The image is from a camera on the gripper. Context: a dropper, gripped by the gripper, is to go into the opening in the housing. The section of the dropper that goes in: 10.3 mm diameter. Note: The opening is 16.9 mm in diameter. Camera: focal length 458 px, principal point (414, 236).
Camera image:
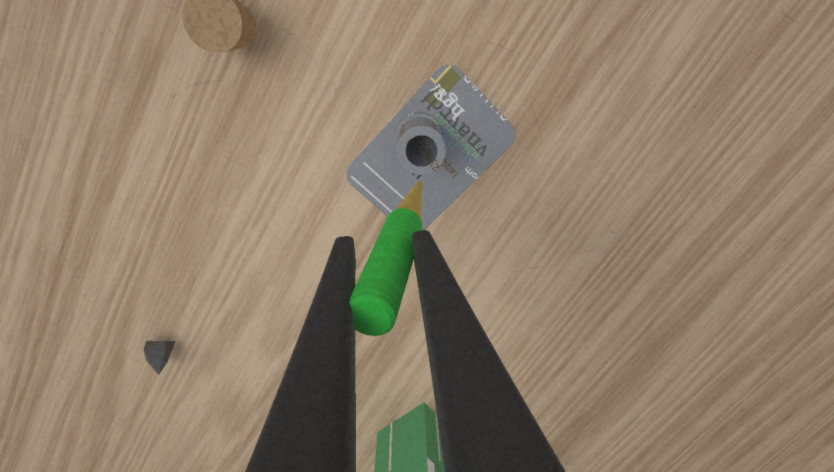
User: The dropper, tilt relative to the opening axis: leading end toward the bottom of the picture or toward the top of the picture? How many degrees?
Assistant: Up, 6.4°
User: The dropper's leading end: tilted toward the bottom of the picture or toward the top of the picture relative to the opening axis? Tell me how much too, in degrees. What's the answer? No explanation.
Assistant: Up, 6.4°
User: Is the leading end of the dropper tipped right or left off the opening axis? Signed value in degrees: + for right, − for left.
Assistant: 9.7
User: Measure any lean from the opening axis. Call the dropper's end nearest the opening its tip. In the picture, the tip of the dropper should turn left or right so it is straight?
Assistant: left
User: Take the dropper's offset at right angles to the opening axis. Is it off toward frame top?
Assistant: Yes
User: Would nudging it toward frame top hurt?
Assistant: Yes
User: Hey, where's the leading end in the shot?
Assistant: (419, 183)
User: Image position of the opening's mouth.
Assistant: (421, 151)
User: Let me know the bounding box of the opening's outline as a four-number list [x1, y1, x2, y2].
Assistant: [405, 135, 437, 166]
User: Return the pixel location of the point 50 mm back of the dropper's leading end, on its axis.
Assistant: (394, 250)
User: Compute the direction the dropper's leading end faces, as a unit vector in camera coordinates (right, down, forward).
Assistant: [0.15, -0.48, 0.87]
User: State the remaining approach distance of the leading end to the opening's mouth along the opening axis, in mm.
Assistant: Hard to tell from nearly end-on: roughly 69 to 94 mm. A look from the side would help.
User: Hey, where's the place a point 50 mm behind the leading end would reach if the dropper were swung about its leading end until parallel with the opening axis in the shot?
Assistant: (425, 233)
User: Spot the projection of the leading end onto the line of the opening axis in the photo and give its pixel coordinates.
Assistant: (428, 191)
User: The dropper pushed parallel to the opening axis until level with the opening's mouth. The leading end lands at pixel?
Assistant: (415, 144)
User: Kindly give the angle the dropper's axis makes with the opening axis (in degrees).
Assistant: 11.7°
